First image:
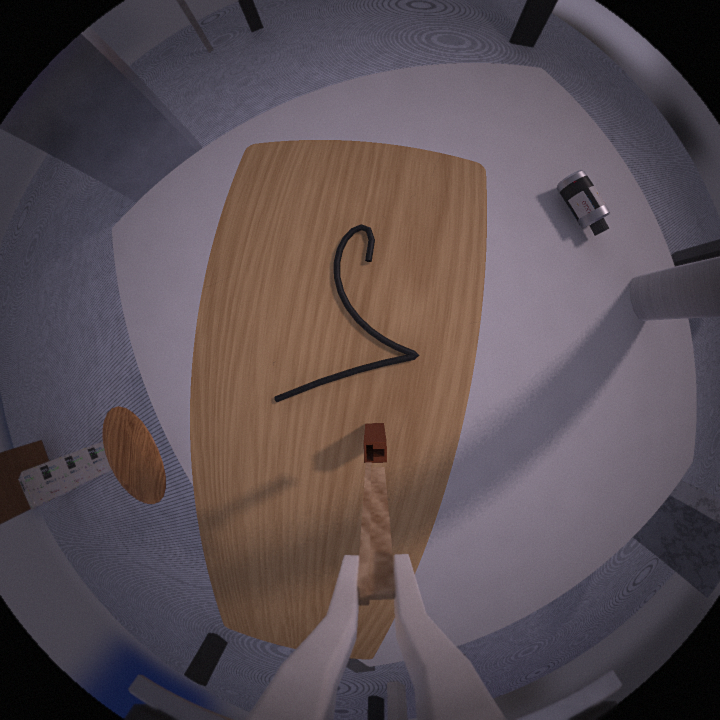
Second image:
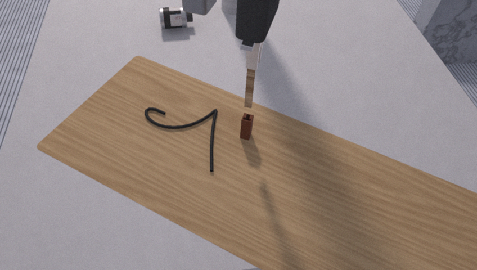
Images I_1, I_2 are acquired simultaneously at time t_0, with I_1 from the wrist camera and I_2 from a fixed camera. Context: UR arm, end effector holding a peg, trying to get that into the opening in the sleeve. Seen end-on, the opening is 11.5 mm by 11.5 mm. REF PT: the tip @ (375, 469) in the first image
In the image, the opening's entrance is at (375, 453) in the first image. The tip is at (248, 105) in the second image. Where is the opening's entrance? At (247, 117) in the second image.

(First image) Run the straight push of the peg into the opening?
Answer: Yes. It's lined up and straight, so guide it straight in.
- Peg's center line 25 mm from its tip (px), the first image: (375, 492)
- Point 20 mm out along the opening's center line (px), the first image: (375, 466)
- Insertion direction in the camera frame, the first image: [0.05, -0.05, 1.00]
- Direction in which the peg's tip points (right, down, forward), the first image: [0.05, -0.04, 1.00]
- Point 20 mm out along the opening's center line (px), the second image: (248, 107)
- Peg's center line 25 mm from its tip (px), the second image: (249, 92)
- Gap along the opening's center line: 25.4 mm
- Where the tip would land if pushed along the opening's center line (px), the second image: (247, 117)
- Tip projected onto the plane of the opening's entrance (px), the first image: (374, 452)
